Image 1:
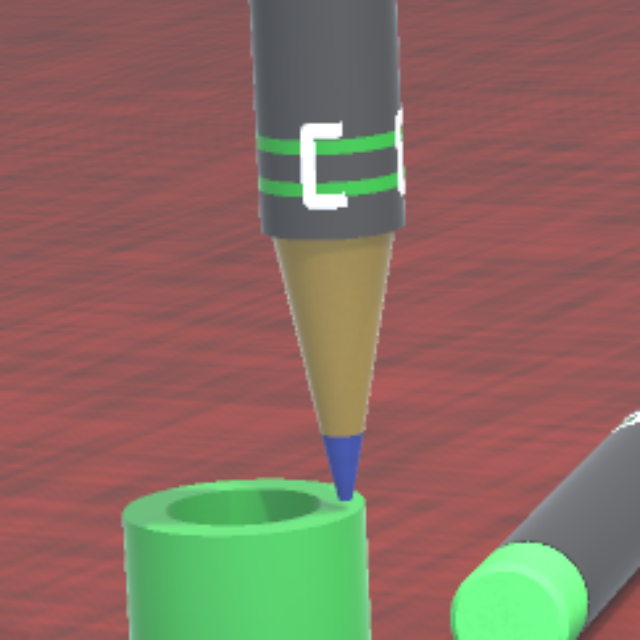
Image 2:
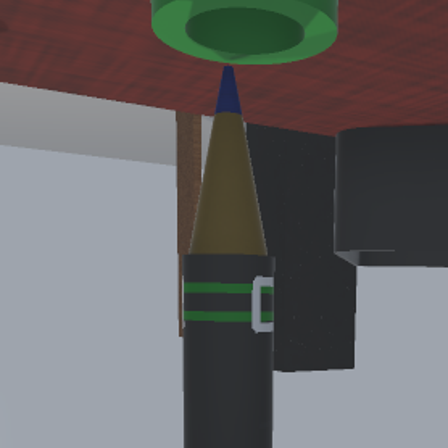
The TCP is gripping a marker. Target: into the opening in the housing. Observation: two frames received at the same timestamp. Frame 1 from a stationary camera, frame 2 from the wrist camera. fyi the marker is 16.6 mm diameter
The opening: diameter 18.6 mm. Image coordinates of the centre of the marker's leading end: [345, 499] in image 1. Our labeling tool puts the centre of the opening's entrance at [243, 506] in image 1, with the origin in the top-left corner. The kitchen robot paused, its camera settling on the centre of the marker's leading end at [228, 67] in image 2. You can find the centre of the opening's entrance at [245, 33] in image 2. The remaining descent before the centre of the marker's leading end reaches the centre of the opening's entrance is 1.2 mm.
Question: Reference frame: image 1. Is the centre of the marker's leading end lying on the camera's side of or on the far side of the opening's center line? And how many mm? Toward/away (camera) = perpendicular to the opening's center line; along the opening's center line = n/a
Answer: 4 mm to the camera's side
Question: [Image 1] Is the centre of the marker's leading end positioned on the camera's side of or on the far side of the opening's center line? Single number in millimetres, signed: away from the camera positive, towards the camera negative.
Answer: -4
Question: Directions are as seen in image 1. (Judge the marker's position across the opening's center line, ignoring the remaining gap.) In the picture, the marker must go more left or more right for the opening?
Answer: More left
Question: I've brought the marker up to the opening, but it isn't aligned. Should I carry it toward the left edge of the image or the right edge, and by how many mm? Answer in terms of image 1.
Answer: The left edge, 12 mm
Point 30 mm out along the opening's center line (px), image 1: [230, 254]
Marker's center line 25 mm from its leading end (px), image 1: [335, 287]
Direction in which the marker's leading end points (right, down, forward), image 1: [0.05, 0.95, 0.31]
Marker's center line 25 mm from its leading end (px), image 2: [228, 216]
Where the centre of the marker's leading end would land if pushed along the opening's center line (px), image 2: [228, 59]
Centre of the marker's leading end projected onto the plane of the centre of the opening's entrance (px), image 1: [345, 509]
